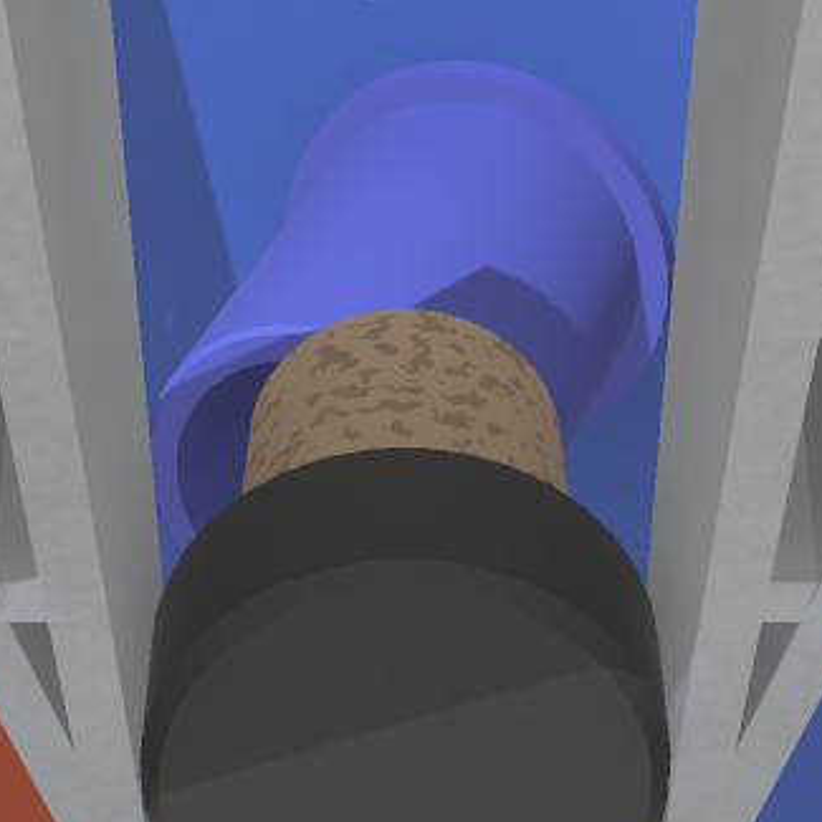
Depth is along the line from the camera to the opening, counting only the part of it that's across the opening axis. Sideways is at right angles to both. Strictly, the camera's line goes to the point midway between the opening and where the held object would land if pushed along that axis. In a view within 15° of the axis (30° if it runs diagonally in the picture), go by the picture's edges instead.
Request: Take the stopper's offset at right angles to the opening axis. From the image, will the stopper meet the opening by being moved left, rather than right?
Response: Yes

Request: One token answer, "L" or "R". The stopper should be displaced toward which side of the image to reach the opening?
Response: L

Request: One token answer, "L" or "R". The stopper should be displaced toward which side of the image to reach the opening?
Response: L

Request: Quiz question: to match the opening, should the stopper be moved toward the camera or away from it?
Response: Away from it

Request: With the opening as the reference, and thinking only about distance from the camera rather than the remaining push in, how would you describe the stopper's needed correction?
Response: Further from the camera

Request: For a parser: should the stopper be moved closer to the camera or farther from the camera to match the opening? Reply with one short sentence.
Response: It should be moved farther from the camera.

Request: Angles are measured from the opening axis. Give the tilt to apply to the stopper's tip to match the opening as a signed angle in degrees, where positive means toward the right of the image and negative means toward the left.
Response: +17°
